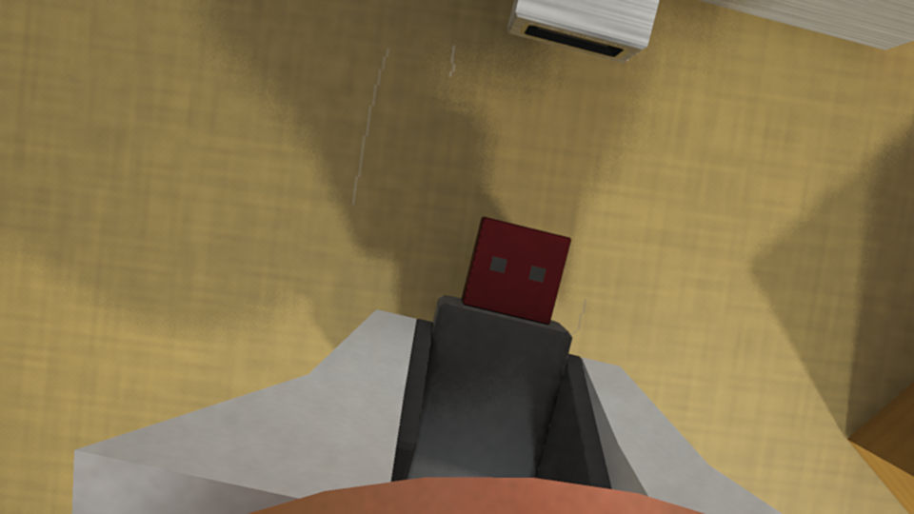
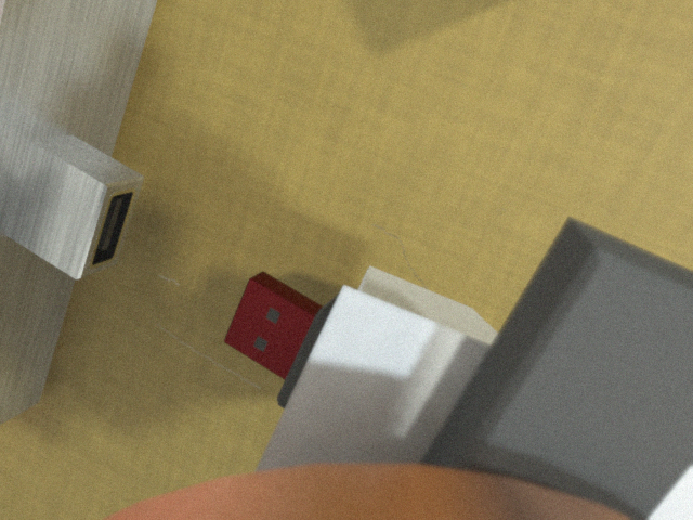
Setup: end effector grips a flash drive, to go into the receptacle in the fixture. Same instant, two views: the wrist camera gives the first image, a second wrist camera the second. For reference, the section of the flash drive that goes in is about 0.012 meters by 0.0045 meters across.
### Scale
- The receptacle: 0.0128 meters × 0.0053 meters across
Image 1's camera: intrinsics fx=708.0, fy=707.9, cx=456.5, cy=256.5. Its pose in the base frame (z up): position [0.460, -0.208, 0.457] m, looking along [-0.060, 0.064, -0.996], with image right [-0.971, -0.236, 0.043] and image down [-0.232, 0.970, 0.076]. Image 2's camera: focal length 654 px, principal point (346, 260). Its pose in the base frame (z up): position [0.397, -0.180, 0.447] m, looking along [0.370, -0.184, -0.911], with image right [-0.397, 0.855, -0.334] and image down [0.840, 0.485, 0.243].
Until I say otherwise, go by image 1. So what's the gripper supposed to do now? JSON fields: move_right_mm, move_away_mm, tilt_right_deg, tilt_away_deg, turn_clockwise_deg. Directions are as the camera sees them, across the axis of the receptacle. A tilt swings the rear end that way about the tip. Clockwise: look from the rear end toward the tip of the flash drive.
{"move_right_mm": 0.1, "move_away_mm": -0.3, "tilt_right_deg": 0, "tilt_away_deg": 0, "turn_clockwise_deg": 0}
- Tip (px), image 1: (526, 226)
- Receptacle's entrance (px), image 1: (573, 41)
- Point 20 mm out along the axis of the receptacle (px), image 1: (536, 189)
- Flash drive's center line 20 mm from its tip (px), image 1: (490, 369)
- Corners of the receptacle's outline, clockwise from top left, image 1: (529, 23), (625, 48), (614, 57), (523, 33)
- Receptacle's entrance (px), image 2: (112, 228)
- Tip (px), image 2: (242, 306)
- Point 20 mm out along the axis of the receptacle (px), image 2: (214, 290)
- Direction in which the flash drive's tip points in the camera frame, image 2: [-0.85, -0.49, 0.18]
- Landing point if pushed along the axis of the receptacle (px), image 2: (113, 228)
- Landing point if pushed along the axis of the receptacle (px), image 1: (572, 41)
